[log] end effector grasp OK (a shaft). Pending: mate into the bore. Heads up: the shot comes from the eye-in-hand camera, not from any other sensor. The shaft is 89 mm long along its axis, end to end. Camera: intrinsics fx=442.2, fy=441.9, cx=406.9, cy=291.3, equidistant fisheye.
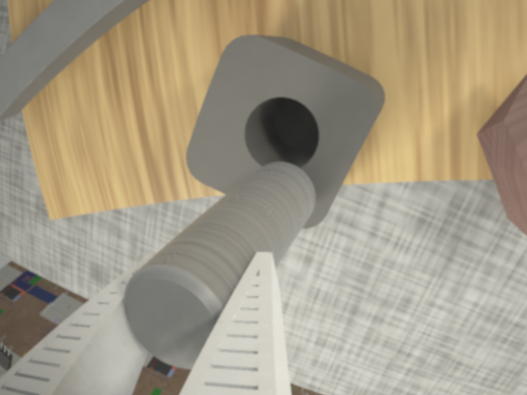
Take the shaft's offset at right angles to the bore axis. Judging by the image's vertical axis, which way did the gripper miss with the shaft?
Down
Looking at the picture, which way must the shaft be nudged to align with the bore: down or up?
Up
